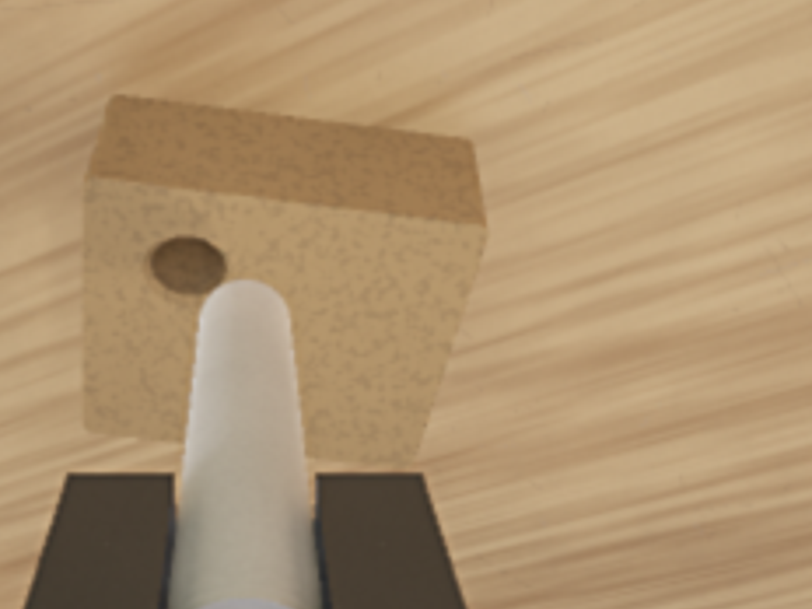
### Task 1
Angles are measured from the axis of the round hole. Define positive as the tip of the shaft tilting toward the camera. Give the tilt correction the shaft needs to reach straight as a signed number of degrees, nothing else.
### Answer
22
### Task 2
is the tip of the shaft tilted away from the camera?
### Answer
yes
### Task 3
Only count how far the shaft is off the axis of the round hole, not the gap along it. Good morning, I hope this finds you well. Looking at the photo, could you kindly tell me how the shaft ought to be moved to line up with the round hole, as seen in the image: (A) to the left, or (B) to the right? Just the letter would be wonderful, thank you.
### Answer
A
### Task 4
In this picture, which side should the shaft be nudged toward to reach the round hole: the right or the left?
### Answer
It should be nudged toward the left.
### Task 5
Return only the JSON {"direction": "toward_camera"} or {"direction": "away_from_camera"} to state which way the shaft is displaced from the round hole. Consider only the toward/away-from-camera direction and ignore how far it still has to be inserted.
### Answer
{"direction": "toward_camera"}
